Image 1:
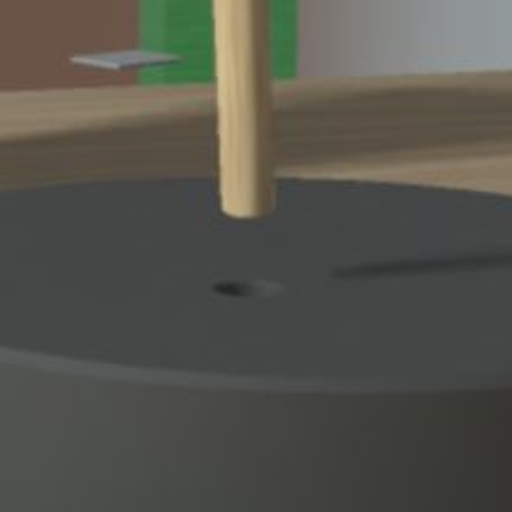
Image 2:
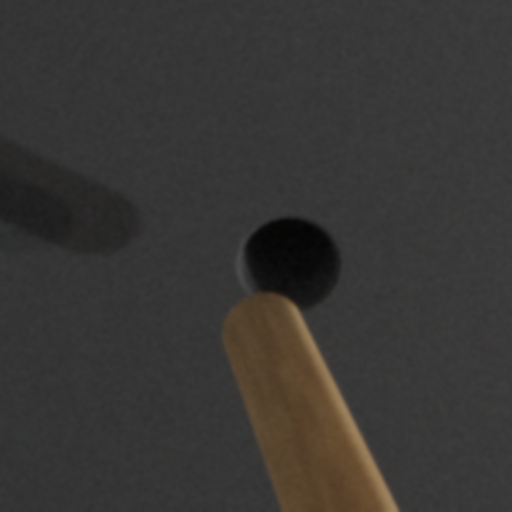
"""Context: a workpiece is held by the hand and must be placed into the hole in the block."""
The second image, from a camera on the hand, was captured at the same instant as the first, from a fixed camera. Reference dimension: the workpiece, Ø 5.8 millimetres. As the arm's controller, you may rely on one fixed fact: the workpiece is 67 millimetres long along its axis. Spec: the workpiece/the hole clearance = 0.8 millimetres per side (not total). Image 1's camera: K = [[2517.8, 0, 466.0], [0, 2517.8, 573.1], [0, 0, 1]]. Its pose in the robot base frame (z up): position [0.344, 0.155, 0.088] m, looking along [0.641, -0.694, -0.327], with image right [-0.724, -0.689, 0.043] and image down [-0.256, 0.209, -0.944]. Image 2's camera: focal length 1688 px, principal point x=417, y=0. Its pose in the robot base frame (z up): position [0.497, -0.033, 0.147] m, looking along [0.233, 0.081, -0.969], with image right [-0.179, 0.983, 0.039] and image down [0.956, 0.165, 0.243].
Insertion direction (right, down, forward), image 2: [-0.04, -0.24, 0.97]
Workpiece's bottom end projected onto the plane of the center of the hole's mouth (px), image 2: x=268, y=282

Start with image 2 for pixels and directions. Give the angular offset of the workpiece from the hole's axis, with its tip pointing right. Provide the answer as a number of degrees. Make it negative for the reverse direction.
-10
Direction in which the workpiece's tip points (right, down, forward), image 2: [-0.23, -0.15, 0.96]
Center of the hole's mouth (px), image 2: x=288, y=264
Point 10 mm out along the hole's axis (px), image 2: x=283, y=319
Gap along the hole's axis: 9 mm
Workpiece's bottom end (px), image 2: x=262, y=331
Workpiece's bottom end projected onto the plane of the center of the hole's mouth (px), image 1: x=247, y=284

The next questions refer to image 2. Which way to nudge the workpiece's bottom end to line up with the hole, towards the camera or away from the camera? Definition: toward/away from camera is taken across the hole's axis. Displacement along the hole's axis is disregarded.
Towards

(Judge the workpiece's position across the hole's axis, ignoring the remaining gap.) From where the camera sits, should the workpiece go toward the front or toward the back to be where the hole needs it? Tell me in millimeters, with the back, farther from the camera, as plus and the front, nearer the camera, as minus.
-2 mm

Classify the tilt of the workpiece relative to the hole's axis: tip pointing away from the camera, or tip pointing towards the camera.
Away
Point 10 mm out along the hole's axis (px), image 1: x=250, y=199
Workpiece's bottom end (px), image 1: x=248, y=206
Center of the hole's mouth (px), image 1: x=249, y=288
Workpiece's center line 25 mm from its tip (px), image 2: x=323, y=475
